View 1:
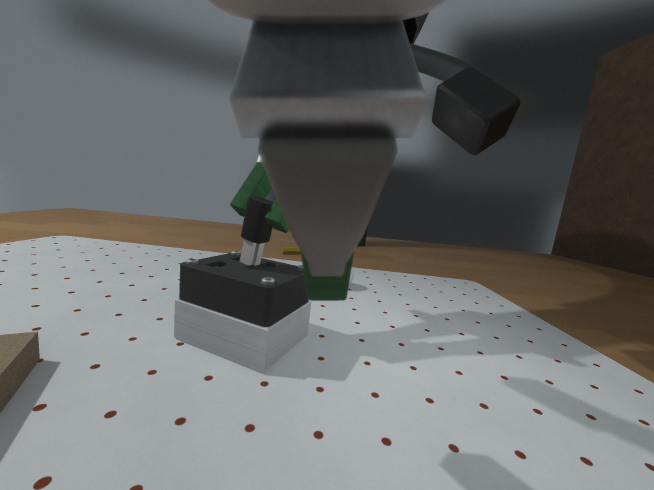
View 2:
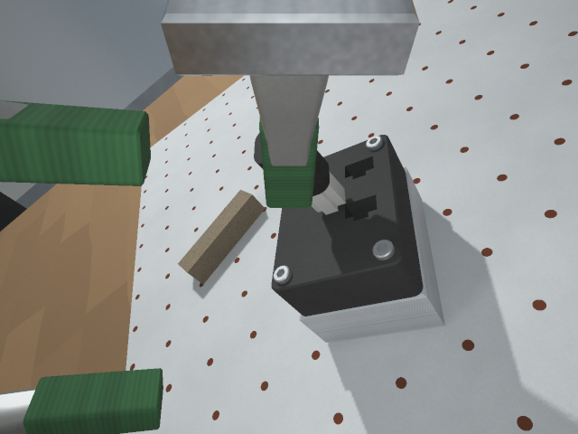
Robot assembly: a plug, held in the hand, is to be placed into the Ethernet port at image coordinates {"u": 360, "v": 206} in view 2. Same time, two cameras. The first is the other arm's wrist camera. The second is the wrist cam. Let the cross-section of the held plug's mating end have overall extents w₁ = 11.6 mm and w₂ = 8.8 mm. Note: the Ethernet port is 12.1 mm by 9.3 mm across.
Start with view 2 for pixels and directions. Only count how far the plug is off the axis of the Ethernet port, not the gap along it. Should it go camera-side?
Yes.
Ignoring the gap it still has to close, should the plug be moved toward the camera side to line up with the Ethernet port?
Yes
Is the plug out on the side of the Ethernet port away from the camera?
Yes
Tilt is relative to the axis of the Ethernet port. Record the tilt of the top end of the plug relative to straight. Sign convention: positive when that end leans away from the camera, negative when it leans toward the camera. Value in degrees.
-9°
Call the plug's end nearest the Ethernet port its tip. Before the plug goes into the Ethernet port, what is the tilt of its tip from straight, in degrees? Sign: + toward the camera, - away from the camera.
-9°
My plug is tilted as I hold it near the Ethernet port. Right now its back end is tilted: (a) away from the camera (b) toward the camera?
b
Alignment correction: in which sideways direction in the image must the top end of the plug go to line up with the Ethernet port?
Right
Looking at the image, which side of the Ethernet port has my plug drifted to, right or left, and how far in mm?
Left, 7 mm
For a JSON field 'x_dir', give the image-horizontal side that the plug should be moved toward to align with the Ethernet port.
right
